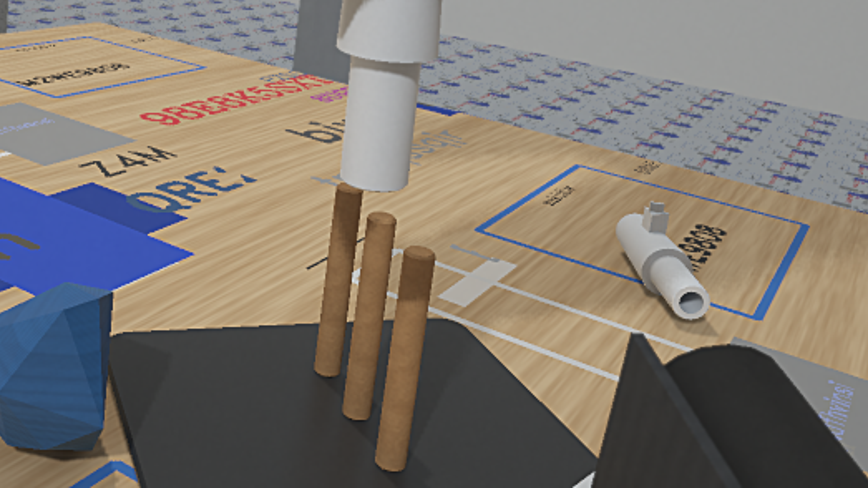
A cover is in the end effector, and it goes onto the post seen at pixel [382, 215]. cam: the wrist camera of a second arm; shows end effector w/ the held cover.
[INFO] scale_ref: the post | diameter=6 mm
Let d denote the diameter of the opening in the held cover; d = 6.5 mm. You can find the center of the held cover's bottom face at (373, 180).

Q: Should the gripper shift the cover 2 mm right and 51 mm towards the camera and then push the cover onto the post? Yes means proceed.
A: No. That move goes the wrong way. Tilt the cover's rear end 2° away from the camera, pivoting on its bottom. Move the cover 2 mm right and 51 mm away from the camera. Then slide it straight on.

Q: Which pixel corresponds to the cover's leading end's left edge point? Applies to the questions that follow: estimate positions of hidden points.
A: (340, 176)

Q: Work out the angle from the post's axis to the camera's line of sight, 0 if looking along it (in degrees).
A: 70

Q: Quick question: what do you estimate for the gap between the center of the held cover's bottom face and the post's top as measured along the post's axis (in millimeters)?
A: 24

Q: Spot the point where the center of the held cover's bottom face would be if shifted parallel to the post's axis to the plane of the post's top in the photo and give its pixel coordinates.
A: (354, 326)

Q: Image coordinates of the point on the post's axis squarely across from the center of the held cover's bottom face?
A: (397, 103)
